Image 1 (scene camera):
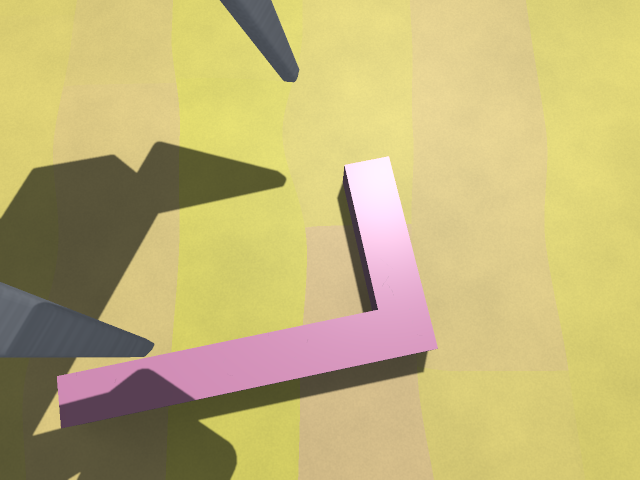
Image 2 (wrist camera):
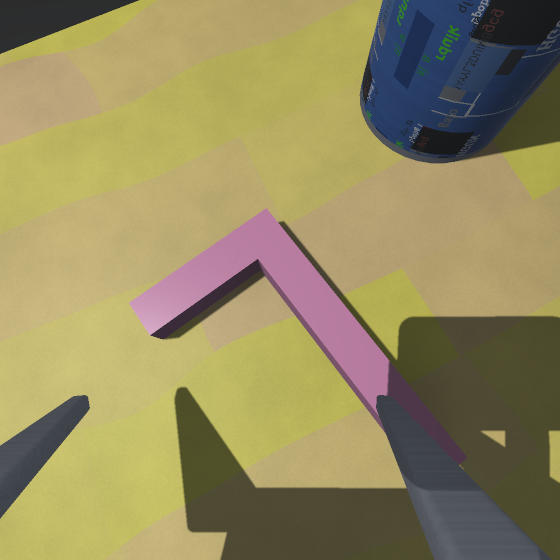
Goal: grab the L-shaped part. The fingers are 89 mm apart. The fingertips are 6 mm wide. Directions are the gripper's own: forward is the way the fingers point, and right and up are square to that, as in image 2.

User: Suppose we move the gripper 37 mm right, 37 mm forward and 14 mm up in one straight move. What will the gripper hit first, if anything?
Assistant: Nothing

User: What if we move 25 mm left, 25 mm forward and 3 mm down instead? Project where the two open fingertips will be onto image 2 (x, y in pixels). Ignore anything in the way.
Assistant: (57, 371) and (293, 371)
